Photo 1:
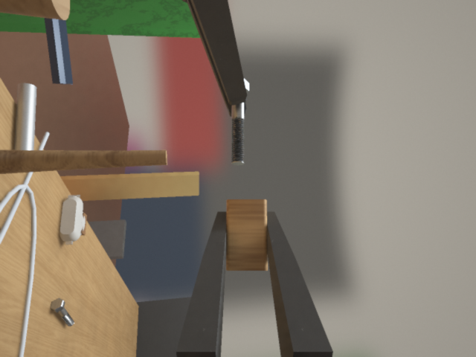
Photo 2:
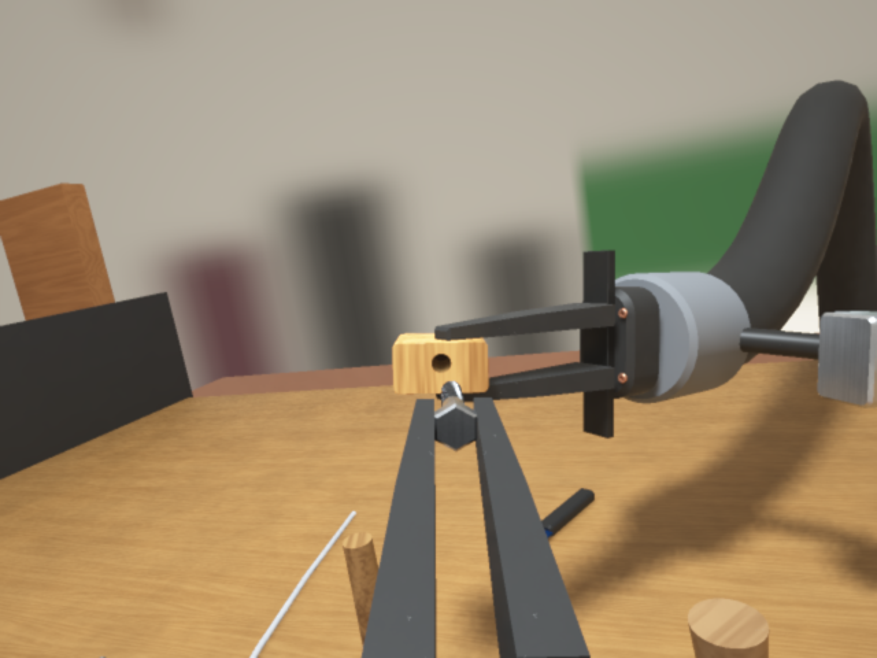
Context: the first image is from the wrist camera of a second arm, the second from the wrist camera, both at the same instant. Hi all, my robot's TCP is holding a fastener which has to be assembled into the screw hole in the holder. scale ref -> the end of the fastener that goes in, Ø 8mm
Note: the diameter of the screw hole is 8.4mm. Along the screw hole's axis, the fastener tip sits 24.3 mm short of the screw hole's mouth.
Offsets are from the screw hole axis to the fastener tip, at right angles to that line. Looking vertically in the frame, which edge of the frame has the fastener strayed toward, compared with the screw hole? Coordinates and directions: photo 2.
The bottom edge

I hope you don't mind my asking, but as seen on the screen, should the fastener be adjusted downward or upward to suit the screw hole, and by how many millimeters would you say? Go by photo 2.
Upward, 7 mm
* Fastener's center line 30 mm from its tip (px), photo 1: (237, 117)
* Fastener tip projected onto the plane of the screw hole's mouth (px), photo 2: (449, 378)
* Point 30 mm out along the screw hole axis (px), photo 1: (248, 156)
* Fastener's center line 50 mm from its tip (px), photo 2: (455, 424)
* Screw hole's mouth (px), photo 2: (441, 363)
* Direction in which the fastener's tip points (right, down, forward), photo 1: [0.00, 0.97, -0.22]
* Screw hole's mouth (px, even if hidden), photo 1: (249, 204)

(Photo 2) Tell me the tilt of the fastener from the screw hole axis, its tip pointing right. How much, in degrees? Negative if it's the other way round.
0
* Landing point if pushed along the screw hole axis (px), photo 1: (237, 203)
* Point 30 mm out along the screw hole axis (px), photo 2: (441, 375)
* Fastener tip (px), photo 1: (237, 163)
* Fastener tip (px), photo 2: (451, 390)
